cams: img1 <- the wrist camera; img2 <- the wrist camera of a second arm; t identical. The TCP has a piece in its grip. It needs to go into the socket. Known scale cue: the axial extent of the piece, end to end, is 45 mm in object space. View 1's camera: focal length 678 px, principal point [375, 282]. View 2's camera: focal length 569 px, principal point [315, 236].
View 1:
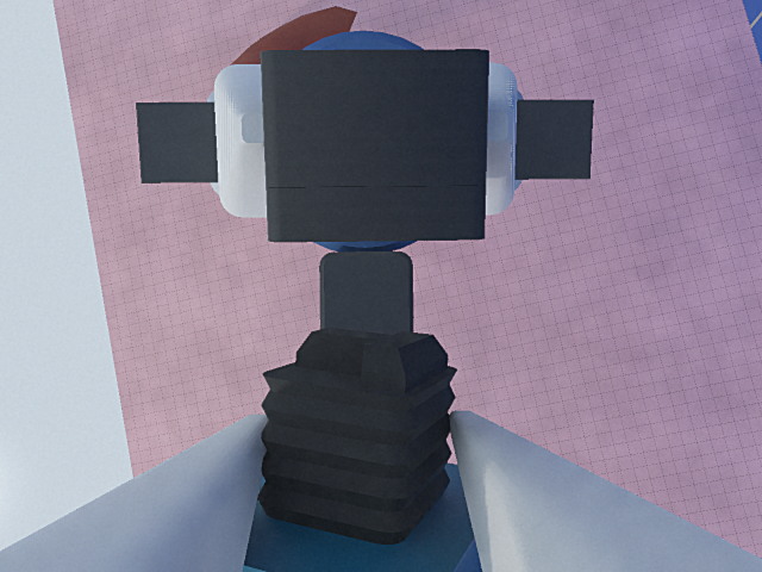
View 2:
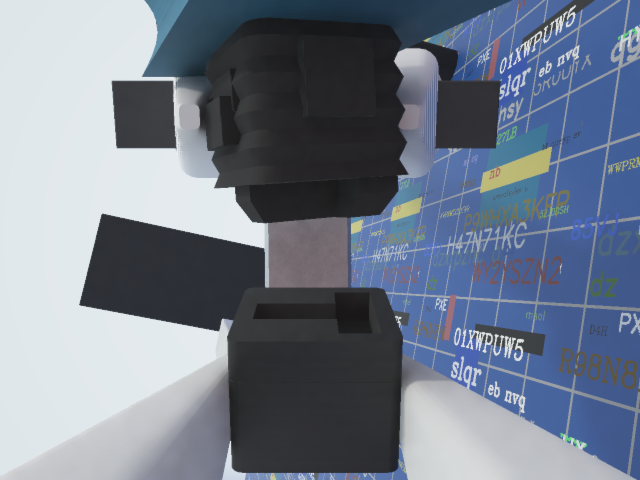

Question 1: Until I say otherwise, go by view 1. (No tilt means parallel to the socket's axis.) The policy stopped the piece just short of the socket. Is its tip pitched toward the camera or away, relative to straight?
Its tip is pitched away from the camera.
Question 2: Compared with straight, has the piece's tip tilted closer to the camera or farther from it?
Farther from the camera.
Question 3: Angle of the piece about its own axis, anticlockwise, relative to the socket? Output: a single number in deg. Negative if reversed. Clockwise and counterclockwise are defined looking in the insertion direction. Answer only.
24
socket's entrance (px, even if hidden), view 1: [374, 227]
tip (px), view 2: [308, 218]
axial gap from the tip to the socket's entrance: 19 mm
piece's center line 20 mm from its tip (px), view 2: [299, 98]
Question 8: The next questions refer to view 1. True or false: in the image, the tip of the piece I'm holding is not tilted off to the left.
True
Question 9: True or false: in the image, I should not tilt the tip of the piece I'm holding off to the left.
False
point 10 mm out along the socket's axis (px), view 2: [315, 259]
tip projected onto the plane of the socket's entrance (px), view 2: [308, 323]
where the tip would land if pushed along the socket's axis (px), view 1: [365, 222]
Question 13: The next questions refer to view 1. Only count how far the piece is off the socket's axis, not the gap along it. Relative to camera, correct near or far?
Near
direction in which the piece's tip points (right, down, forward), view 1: [0.06, -1.00, -0.07]
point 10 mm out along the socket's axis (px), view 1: [374, 291]
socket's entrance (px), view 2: [315, 310]
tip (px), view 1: [367, 334]
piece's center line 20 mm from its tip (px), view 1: [360, 451]
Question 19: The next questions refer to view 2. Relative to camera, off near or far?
Near
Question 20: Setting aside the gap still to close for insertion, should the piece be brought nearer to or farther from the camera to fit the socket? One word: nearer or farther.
farther
